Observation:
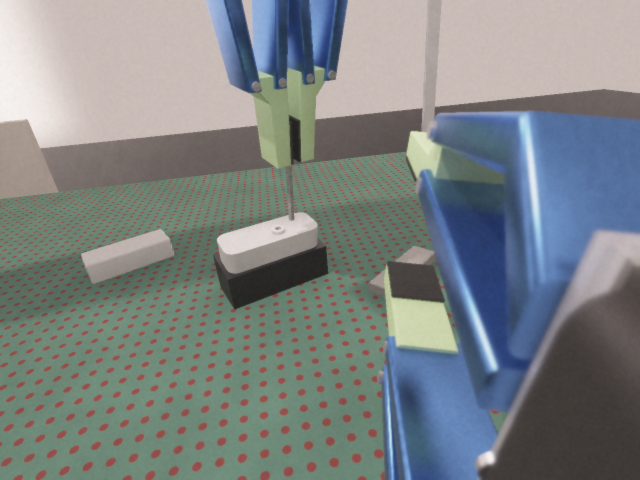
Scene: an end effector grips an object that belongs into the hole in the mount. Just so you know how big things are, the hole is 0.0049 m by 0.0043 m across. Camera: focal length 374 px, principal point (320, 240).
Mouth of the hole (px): (277, 228)
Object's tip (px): (291, 219)
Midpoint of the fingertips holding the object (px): (287, 157)
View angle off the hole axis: 57 degrees
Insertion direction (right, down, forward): [0.00, 0.82, 0.57]
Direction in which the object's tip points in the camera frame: [0.00, 0.82, 0.57]
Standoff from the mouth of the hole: 10 mm
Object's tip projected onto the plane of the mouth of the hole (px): (292, 231)
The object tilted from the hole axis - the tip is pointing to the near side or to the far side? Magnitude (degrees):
0 degrees
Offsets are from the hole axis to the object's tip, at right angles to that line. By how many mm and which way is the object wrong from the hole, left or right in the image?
10 mm right
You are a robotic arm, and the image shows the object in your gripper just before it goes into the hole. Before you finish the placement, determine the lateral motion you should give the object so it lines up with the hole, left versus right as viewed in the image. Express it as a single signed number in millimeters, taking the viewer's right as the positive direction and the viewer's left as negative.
-10 mm
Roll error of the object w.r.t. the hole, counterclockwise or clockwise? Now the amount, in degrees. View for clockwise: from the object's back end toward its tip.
Can't tell exactly from this view: probably between 8 degrees clockwise and 61 degrees counterclockwise. I'd look again from closer, or from another side.
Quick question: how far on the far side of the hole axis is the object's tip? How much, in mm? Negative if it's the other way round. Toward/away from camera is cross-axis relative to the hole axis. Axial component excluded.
-5
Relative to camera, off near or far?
Near
